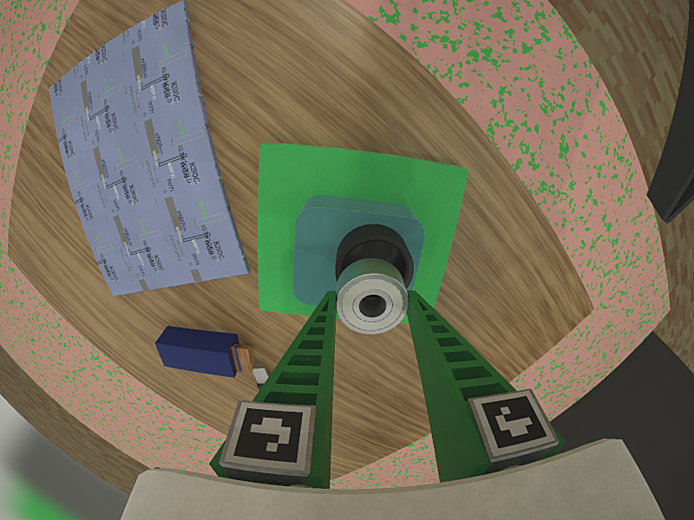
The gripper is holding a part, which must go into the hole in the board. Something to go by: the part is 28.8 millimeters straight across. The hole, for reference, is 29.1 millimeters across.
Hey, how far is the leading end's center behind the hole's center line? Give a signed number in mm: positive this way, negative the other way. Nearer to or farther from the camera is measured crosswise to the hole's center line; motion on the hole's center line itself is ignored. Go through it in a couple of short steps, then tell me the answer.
Leading end at [370, 288], hole at [374, 271]
Gap along the axis ≈ 9.1 mm
Pushed straight in, it lands at [369, 278]
Its miss has a component of 5.3 px away from the viewer
Scale that way ≈ 1.94 px/mm
Offset = 5.3 / 1.94 = 2.7 mm
Final answer: 2.7
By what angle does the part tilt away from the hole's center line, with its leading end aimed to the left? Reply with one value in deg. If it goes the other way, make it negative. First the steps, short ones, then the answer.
Leading end at [370, 288]
10 mm back along its center line: [372, 301]
If it were straight, that would be at [372, 301]
The difference has a component of 0.0 px to the right
At about 2.5 px/mm, that's 0.0 / 2.5 = 0.0 mm
Its rear end leans asin(0.0 / 10) = 0° that way
Final answer: 0
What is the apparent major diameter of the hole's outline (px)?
64 px
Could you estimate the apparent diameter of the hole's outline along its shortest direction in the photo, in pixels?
56 px
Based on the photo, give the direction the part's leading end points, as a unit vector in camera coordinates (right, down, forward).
[0.00, -0.43, 0.90]
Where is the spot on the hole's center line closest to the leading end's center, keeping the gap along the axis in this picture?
[376, 281]
